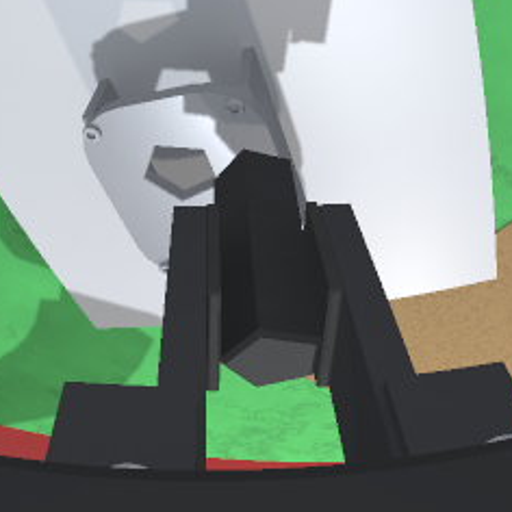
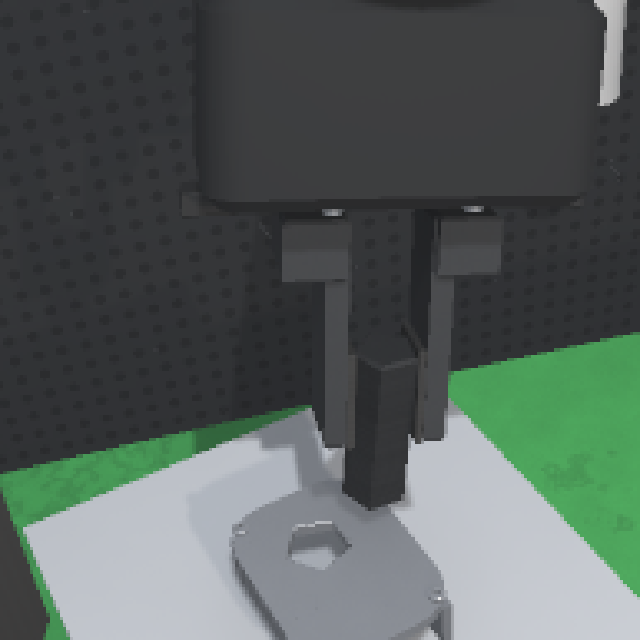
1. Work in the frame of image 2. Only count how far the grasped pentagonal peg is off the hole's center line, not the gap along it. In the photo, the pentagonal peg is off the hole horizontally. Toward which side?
The right side

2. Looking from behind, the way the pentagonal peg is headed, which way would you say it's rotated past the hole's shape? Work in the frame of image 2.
Clockwise.

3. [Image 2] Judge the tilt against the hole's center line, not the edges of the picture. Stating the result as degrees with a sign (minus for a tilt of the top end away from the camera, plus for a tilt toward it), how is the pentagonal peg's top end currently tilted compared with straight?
-4°

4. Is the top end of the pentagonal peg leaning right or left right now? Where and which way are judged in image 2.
Right

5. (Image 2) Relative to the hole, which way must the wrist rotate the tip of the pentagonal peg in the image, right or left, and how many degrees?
Right, 8 degrees

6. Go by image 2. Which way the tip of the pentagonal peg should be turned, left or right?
It should be turned to the right.

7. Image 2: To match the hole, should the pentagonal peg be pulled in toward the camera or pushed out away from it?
Pulled in

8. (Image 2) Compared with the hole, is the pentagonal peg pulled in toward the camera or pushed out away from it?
Pushed out
